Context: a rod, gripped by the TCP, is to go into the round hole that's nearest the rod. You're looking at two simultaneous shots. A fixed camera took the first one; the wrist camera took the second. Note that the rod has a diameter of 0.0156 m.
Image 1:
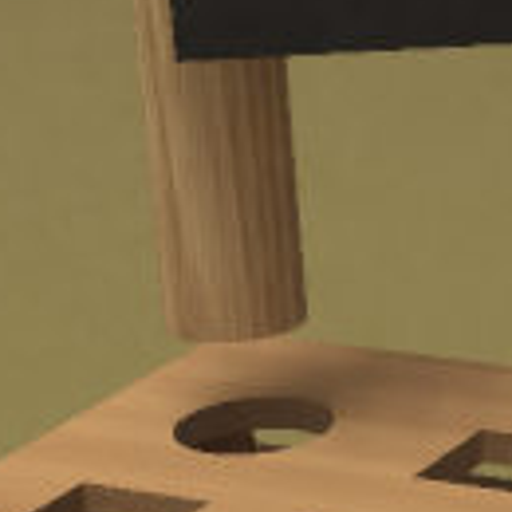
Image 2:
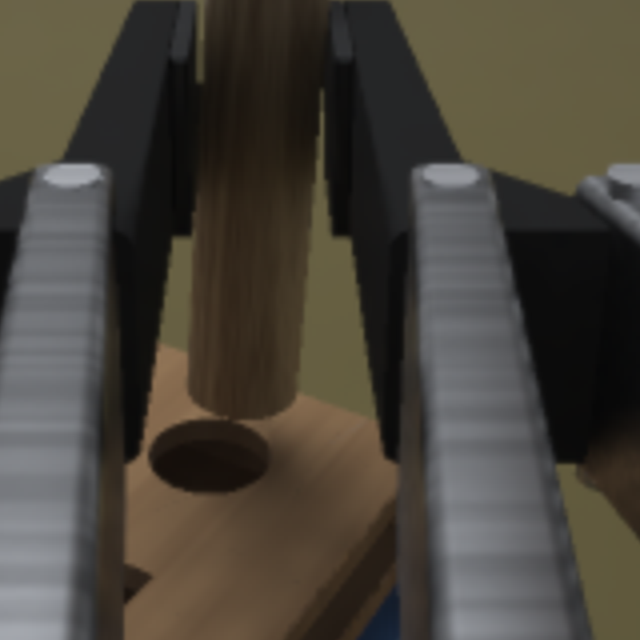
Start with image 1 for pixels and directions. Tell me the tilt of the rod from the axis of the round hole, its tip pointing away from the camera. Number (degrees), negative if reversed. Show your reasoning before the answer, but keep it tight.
If it were straight, the rod would be seen about 71° from end-on
It's seen about 73° from end-on
Its tail end leans 73 - 71 = 2° away from the camera, so its tip points towards the camera
Answer: -2

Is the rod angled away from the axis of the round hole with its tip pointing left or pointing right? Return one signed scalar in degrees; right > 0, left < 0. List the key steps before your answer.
Tip at (235, 321)
20 mm back along its center line: (219, 143)
If it were straight, that would be at (219, 144)
The difference has a component of 0.5 px right
At about 9.41 px/mm, that's 0.5 / 9.41 = 0.1 mm
Its tail end leans asin(0.1 / 20) = 0° that way
Answer: 0

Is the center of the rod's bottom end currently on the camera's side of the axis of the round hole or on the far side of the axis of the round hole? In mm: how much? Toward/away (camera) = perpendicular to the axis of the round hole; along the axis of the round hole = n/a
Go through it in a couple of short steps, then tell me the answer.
Image 1: tip at (235, 321), round hole at (253, 425)
Image 2: tip at (242, 387), round hole at (209, 454)
Let g be the gap along the axis, d the offset away from image 1's camera, and s the offset to the right in image 1
s ≈ -0.9 mm
In image 1 it looks 11.4 mm out along the axis: 0.94 g + 0.35 d = 11.4
In image 2 it looks 4.4 mm across the axis (right is positive): 1.0 d + 0.05 s = 4.4
Solving: g = 10.5 mm, d = 4.4 mm
Answer: 4.4 mm to the far side
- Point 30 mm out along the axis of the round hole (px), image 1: (229, 160)
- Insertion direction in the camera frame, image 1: [0.05, 0.95, 0.32]
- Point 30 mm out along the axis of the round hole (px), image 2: (213, 268)
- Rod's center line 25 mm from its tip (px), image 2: (252, 228)
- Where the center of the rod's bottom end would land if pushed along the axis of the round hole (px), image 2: (240, 449)
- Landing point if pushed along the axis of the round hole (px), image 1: (243, 412)
